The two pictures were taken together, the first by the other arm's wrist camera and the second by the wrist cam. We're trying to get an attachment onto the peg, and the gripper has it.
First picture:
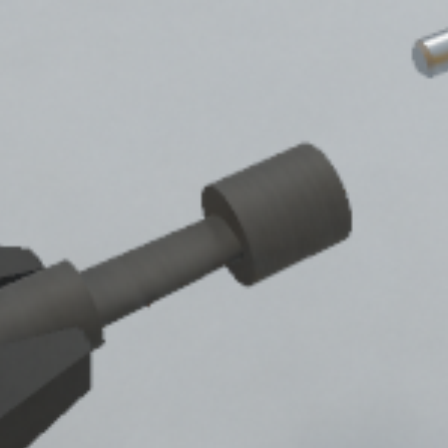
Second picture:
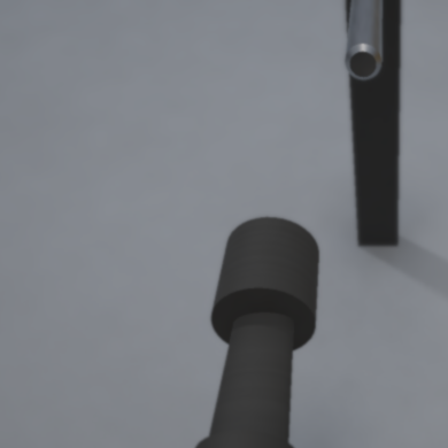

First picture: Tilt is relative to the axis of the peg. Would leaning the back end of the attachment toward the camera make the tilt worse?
Yes
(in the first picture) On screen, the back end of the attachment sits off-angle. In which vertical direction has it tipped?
Down
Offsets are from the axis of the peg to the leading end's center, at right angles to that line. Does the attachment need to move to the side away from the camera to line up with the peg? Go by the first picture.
No
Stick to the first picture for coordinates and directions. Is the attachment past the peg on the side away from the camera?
Yes
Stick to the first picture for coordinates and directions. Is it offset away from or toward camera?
Away
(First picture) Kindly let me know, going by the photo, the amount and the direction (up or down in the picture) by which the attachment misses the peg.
Down, 12.1 mm
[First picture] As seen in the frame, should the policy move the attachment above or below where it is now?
Above
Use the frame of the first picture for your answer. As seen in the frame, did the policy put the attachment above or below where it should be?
Below
